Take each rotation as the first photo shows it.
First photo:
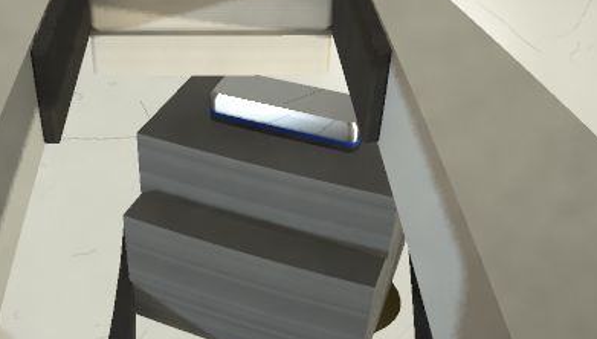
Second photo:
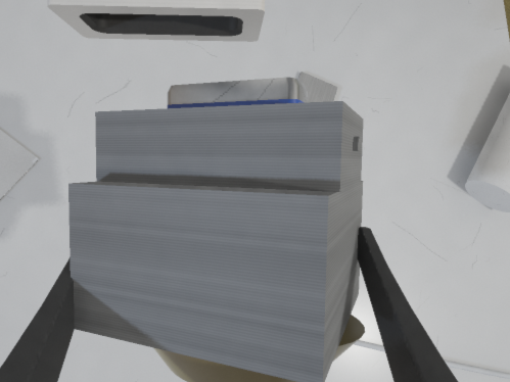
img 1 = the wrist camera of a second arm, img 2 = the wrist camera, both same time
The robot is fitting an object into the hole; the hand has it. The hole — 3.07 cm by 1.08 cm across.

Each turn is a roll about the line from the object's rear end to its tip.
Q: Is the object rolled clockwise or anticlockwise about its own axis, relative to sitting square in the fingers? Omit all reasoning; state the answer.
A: Clockwise
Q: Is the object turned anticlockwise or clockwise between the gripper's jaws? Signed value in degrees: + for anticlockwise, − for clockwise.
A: -25
